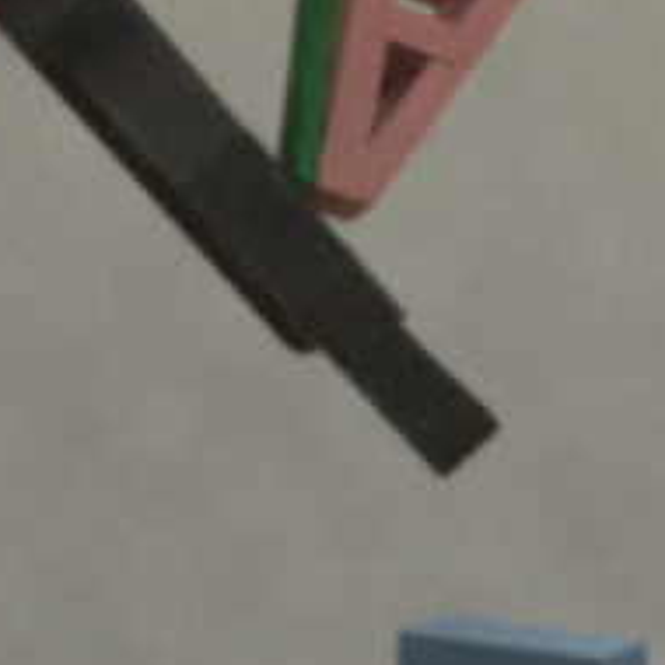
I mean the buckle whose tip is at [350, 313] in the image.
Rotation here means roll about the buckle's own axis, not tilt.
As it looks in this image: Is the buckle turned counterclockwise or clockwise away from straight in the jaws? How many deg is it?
Clockwise, 30 deg
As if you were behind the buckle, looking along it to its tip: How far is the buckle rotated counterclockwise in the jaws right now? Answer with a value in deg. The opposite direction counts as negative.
30
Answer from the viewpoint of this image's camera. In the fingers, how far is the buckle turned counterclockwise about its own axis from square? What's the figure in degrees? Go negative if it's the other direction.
-30
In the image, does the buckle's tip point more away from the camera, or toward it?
Toward
